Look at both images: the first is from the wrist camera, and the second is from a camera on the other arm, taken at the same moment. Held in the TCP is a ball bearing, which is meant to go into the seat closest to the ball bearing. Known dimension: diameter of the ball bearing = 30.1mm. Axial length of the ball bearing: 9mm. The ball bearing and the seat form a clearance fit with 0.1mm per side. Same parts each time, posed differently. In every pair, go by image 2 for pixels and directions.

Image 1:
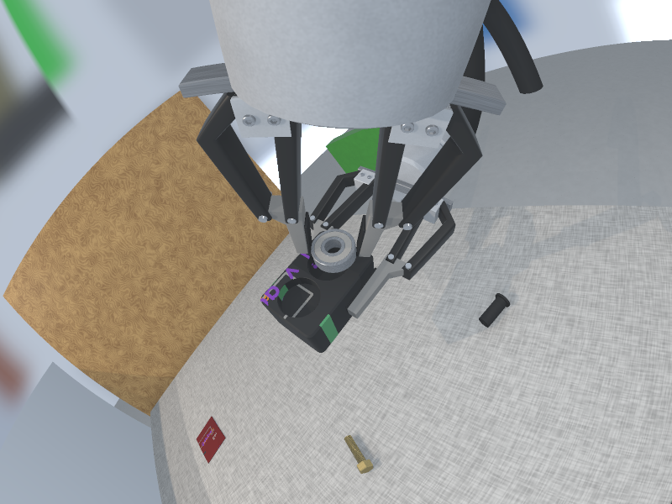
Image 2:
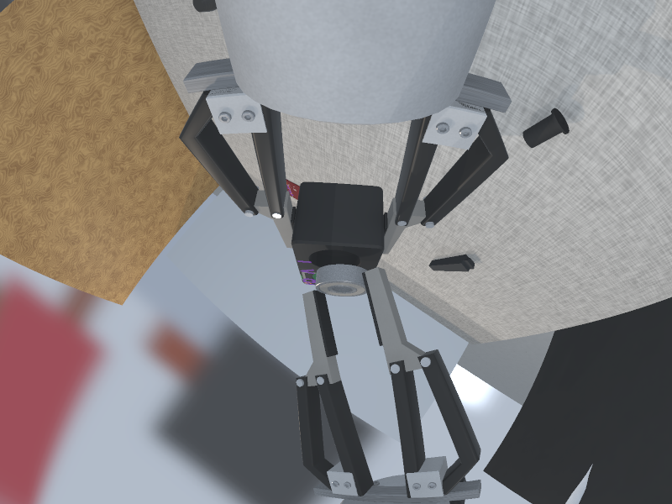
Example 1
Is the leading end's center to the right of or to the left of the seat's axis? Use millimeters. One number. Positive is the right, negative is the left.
5.1
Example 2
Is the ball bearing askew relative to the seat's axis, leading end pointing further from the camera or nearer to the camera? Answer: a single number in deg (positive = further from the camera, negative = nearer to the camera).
0.0
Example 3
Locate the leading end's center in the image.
[343, 274]
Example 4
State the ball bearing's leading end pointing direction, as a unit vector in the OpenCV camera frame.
[0.06, -0.91, 0.41]
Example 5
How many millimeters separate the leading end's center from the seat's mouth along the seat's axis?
9.2 mm

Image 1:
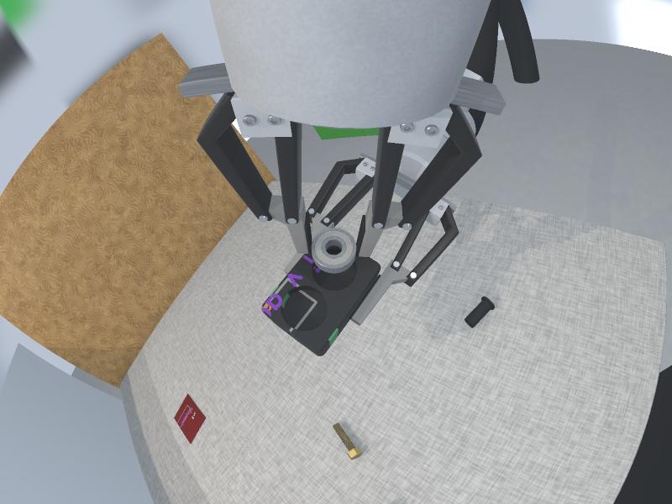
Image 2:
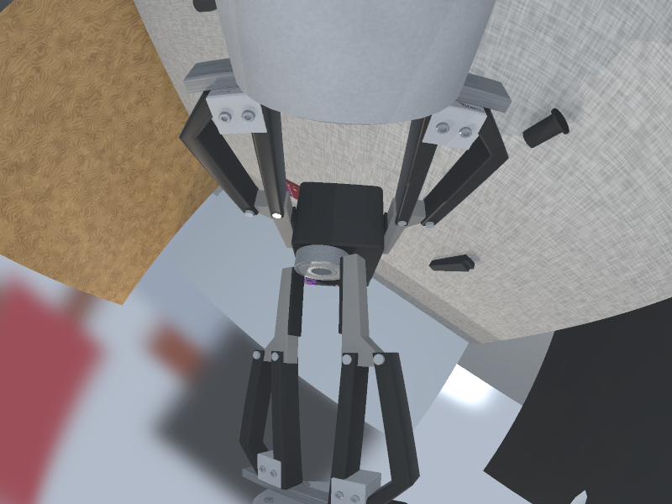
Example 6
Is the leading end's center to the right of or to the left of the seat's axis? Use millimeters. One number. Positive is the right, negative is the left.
-7.0
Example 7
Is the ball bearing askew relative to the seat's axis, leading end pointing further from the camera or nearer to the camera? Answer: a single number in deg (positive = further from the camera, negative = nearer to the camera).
-0.6
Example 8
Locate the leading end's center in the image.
[323, 256]
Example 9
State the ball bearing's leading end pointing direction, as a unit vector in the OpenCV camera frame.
[0.07, -0.91, 0.40]
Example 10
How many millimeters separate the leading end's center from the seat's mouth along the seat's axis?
1.4 mm

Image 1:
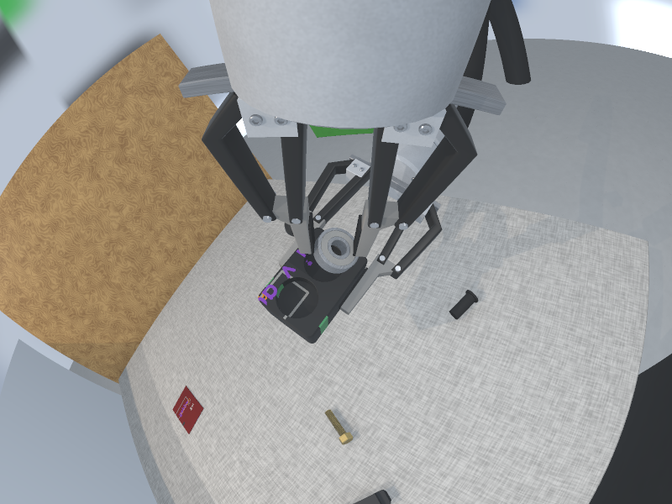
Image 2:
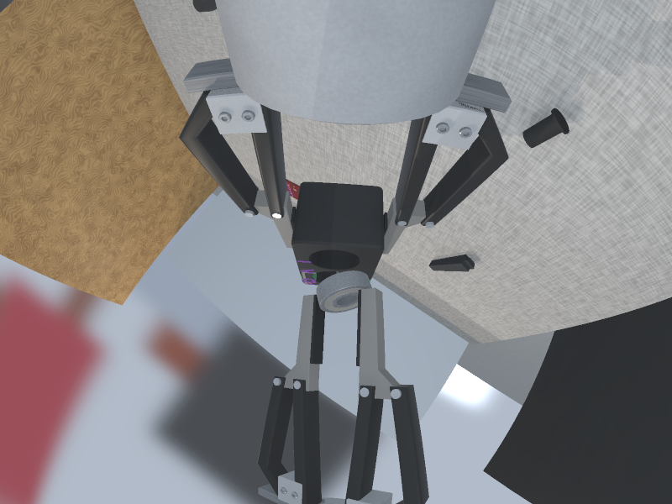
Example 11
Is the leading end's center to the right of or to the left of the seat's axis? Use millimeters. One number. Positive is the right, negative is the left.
5.2
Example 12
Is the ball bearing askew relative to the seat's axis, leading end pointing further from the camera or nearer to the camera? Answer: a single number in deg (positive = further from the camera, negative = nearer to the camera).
12.2
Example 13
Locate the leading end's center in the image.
[342, 286]
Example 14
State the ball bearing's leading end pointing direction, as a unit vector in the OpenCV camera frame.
[-0.24, -0.79, 0.57]
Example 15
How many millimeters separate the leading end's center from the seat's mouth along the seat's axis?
16.3 mm

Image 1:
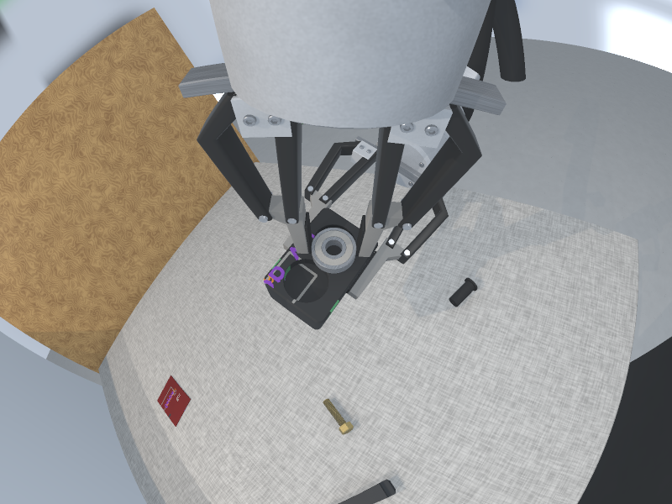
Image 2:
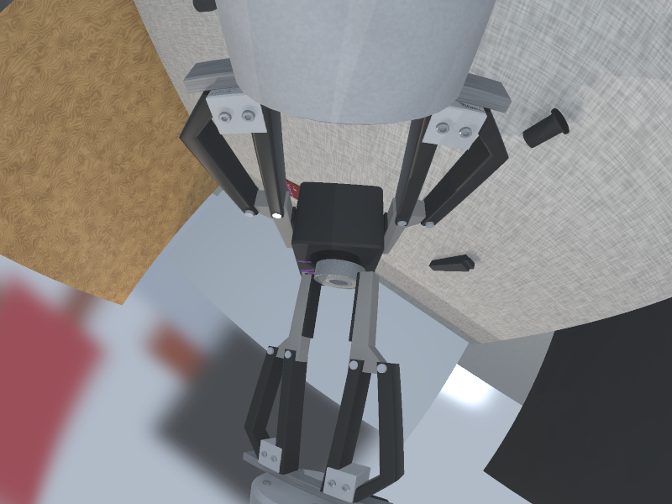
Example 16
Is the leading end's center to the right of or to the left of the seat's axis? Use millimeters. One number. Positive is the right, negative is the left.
3.8
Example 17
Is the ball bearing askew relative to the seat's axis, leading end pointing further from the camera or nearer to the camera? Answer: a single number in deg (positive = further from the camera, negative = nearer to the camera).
-3.1
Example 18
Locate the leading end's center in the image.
[340, 268]
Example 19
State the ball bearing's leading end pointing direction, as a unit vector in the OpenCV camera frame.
[0.15, -0.92, 0.35]
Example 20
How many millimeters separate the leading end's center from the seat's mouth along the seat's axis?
1.8 mm

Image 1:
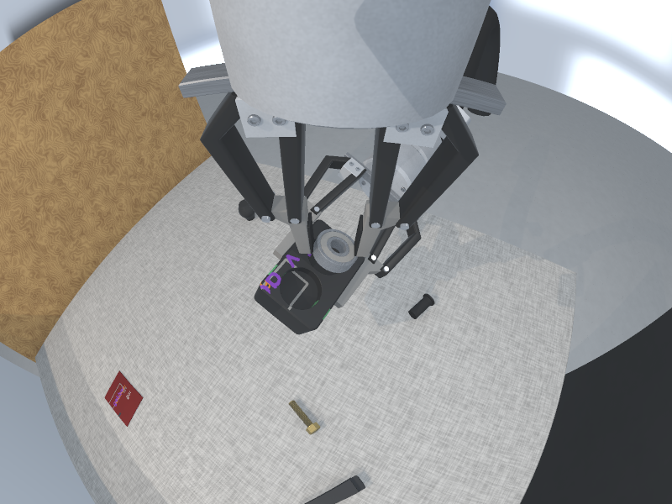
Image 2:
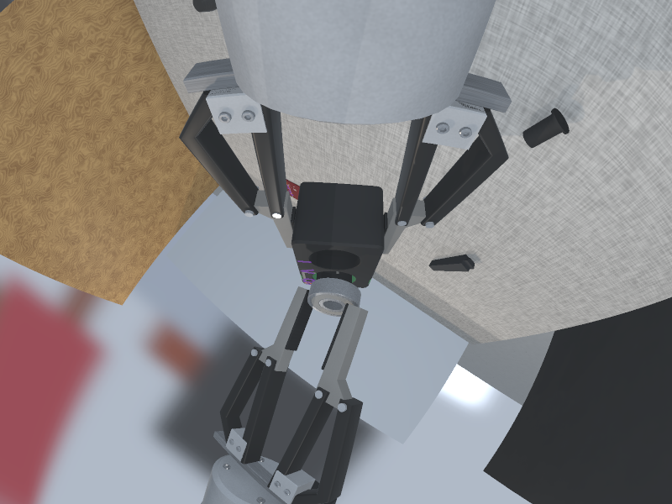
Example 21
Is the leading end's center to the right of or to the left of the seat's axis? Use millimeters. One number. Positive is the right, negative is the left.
1.6
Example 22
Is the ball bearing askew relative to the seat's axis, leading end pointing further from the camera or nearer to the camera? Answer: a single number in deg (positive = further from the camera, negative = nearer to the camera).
12.9
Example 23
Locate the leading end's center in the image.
[335, 291]
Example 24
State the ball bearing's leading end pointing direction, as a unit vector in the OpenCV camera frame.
[0.17, -0.78, 0.60]
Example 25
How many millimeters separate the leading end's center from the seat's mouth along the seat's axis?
17.1 mm

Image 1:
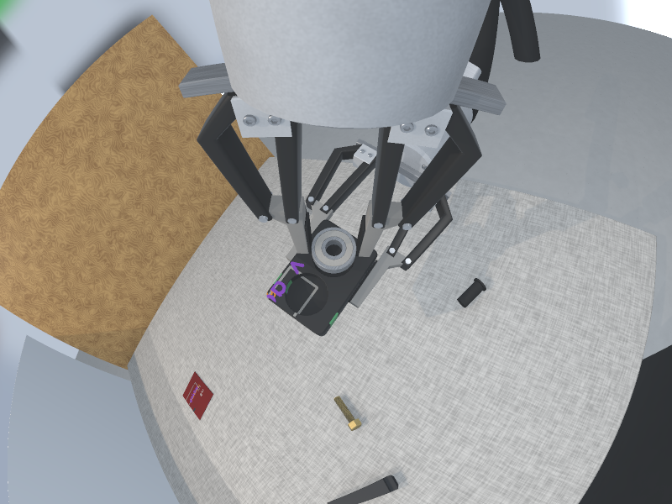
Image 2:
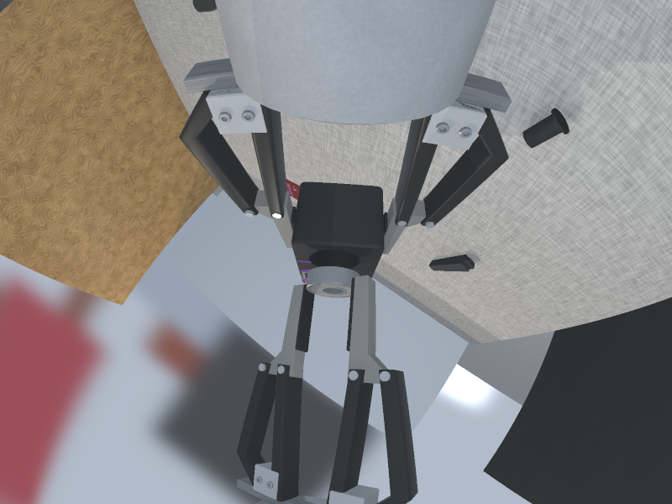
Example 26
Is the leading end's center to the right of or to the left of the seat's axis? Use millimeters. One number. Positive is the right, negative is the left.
-0.1
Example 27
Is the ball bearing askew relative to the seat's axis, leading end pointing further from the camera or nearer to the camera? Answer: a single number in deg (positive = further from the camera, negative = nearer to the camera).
0.1
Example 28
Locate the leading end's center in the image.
[333, 275]
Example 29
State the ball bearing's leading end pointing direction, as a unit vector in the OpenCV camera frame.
[0.06, -0.91, 0.41]
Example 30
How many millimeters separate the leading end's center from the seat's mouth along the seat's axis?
9.3 mm
